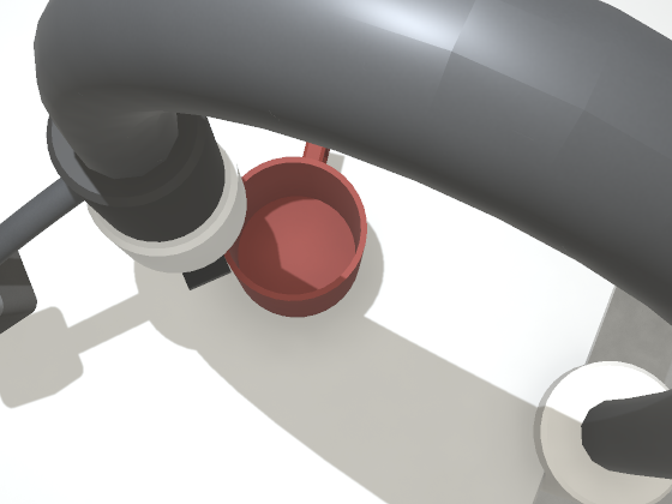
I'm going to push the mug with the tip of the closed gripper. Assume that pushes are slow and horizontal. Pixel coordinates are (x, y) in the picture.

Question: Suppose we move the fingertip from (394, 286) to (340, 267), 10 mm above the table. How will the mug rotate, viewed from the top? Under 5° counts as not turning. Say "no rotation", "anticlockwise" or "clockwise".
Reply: no rotation
